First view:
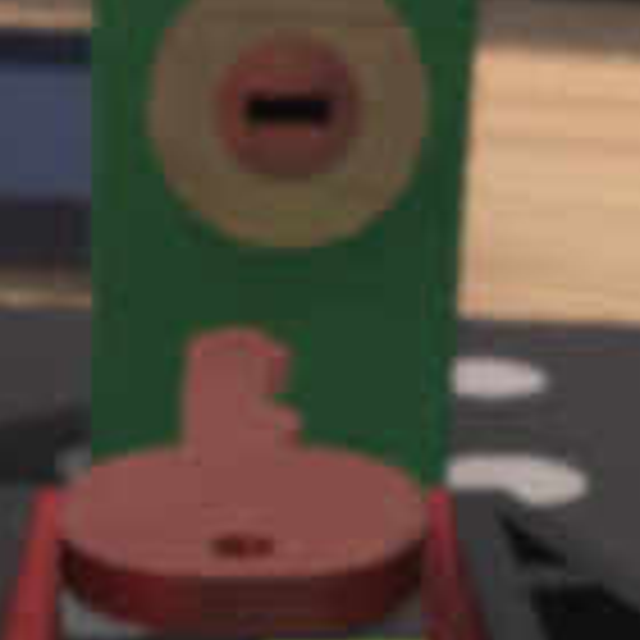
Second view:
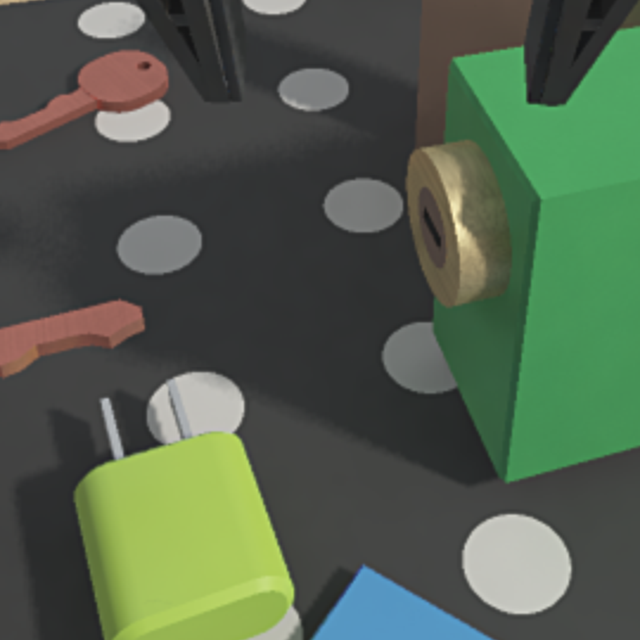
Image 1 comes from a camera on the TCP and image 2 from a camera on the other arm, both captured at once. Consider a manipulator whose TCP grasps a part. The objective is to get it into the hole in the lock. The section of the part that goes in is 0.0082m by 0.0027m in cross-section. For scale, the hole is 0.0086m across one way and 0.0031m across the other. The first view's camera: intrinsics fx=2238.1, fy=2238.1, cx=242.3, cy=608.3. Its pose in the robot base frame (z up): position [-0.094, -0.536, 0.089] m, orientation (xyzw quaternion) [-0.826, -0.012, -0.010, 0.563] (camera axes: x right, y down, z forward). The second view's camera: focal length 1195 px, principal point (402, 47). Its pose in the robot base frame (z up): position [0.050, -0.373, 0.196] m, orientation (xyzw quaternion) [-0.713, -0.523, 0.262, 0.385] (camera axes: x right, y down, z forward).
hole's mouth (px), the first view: (288, 109)
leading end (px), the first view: (242, 345)
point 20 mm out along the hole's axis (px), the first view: (290, 145)
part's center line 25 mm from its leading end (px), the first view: (242, 452)
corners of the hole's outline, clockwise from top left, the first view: (244, 92), (333, 94), (331, 127), (243, 124)
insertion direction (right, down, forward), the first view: [0.01, -0.37, 0.93]
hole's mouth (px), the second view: (432, 227)
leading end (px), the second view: (142, 318)
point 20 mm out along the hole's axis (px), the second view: (318, 251)
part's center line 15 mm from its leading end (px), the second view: (50, 341)
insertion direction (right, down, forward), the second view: [0.95, -0.16, 0.28]
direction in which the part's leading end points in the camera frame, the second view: [0.95, -0.19, 0.26]
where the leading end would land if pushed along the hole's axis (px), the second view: (422, 257)
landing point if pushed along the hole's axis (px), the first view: (247, 217)

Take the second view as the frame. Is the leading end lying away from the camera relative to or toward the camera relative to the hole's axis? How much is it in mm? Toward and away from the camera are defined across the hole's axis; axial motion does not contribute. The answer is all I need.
10 mm away

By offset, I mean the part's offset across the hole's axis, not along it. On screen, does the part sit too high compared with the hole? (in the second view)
No

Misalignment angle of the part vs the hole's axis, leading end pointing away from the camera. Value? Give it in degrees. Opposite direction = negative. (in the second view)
-1

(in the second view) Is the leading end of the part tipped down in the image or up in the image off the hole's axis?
up
